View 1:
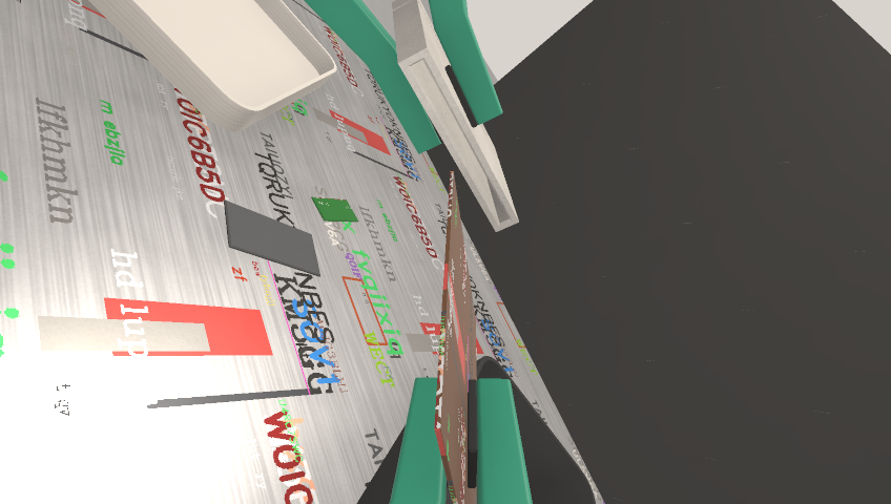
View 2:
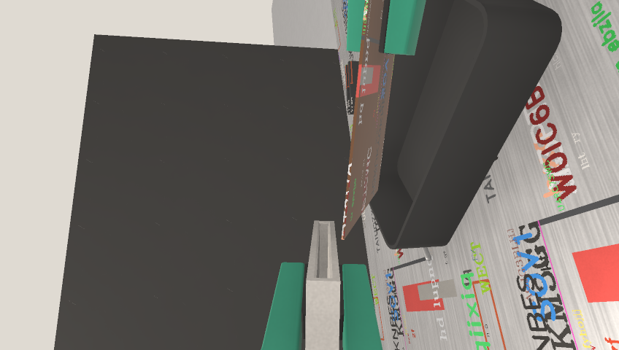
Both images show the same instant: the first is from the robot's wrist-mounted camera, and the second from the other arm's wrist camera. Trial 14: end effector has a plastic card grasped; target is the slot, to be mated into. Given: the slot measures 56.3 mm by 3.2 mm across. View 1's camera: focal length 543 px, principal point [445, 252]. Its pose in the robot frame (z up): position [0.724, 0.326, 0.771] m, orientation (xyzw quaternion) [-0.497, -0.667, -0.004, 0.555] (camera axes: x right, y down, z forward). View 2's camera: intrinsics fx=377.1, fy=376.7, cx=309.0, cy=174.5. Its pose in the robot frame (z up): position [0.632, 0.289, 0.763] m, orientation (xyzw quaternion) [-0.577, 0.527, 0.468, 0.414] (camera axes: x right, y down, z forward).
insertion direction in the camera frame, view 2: [-0.01, 0.99, 0.10]
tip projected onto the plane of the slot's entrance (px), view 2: [362, 222]
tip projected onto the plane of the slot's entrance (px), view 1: [462, 241]
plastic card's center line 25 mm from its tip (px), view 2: [370, 146]
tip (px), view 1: [464, 251]
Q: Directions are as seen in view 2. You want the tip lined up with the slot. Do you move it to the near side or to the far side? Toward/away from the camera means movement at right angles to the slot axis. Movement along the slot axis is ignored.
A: near side
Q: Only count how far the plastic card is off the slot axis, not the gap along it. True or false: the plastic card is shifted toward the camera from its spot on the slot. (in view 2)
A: False
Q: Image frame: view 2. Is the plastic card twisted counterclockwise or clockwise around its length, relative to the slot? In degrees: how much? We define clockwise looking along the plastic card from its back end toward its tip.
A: 18 deg clockwise
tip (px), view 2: [362, 211]
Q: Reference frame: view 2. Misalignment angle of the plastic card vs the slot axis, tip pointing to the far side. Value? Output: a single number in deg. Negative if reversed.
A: +11
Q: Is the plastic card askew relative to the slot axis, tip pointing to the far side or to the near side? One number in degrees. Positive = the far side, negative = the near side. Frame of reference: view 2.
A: +11
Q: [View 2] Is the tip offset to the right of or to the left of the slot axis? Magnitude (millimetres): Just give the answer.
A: 12.8 mm right
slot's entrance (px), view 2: [323, 243]
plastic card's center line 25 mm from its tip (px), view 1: [463, 304]
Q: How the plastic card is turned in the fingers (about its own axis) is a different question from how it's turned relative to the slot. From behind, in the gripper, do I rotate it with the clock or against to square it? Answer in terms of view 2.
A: with
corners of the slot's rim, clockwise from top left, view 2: [319, 222], [328, 222], [330, 277], [316, 276]
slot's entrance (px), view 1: [466, 152]
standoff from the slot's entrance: 4.6 mm
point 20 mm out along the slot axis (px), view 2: [324, 178]
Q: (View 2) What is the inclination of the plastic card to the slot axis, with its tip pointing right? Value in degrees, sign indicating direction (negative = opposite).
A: -4
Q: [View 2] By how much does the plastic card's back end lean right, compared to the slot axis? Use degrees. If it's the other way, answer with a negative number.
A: +4
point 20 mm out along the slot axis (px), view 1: [477, 196]
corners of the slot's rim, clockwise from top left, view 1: [411, 67], [422, 60], [509, 220], [500, 224]
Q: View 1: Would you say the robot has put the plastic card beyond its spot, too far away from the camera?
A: Yes
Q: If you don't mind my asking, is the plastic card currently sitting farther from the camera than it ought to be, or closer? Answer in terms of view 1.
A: farther
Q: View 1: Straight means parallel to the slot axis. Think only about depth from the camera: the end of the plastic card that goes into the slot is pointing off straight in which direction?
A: Away from the camera
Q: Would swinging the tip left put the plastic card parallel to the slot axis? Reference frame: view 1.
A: yes
